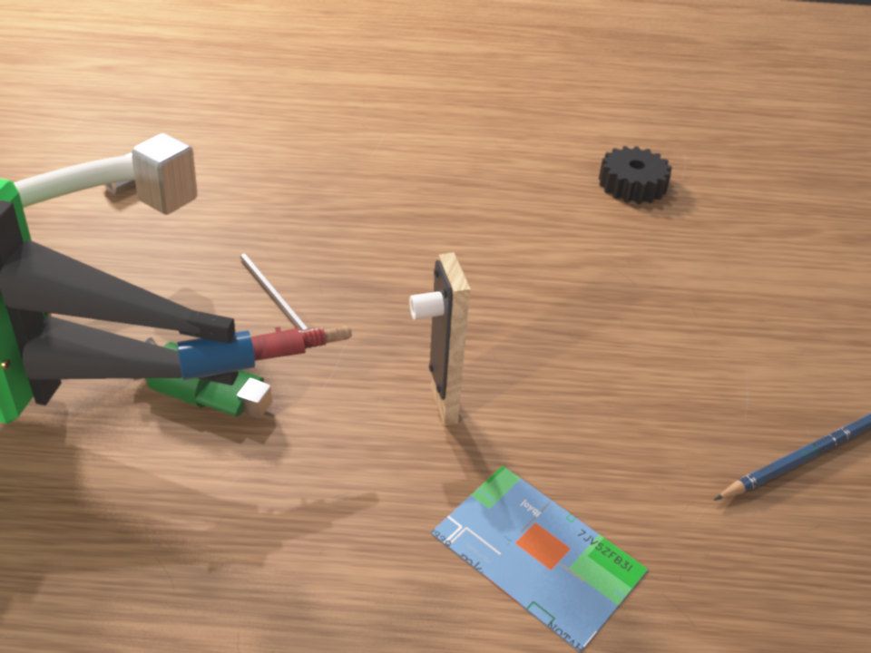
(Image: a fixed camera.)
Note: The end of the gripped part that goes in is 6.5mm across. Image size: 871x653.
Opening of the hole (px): (412, 307)
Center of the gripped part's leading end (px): (350, 332)
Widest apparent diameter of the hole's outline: 14 px
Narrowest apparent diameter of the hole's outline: 3 px
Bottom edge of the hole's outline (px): (413, 314)
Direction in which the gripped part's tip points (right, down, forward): [0.94, -0.16, 0.32]
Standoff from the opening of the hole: 30.0 mm
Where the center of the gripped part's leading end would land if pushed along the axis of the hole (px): (412, 322)
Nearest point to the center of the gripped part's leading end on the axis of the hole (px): (349, 317)
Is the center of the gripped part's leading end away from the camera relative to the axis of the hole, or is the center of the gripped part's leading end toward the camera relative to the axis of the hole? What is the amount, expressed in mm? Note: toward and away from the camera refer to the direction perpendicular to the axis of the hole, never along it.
Hard to tell from this view: somewhere between 3.0 mm away and 13.0 mm away. A closer look or another angle would help.
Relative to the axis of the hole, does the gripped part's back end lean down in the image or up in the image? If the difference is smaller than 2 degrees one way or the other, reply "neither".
neither
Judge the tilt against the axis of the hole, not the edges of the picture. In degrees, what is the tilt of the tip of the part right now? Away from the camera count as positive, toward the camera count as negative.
+6°
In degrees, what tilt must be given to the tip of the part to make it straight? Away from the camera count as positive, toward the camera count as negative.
-6°
